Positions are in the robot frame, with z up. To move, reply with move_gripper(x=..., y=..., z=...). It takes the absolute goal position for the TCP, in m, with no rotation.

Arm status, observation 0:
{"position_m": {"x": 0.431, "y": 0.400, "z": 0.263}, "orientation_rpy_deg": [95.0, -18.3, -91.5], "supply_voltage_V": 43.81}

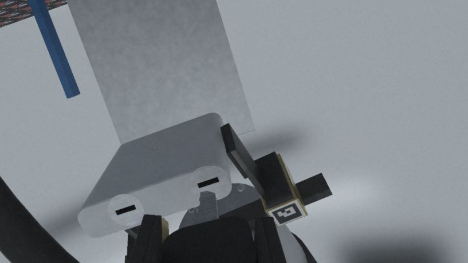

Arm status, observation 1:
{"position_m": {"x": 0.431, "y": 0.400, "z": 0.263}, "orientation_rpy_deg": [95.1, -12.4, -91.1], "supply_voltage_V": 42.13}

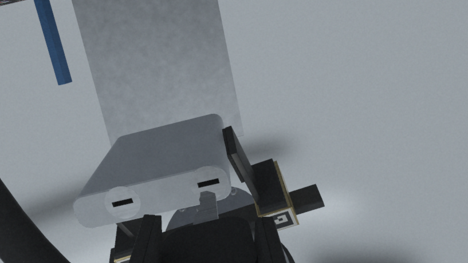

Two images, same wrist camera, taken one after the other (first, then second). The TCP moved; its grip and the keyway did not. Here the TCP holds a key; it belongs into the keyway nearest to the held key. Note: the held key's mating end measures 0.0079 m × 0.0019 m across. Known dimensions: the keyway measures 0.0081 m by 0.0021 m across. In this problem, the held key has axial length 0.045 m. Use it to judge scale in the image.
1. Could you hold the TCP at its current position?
move_gripper(x=0.431, y=0.400, z=0.263)
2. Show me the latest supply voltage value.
42.13 V
